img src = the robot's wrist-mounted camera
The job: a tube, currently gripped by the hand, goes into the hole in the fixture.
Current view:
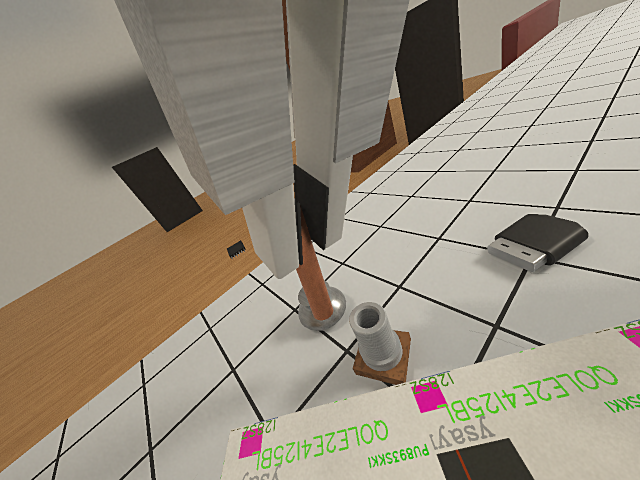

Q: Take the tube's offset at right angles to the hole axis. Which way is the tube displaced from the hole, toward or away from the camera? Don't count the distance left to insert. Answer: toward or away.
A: away
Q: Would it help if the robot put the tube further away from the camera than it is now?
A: No
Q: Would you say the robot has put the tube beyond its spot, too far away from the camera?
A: Yes
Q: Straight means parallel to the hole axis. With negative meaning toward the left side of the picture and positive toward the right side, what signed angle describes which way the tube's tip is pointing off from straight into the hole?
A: -7°
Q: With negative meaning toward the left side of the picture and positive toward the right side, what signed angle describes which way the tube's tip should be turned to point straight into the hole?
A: +7°
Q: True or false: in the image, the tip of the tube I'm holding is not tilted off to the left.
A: False
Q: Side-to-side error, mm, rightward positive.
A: -19.3 mm
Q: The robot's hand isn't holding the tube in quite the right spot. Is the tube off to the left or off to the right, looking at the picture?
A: It's off to the left.
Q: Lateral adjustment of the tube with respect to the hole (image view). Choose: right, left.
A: Right
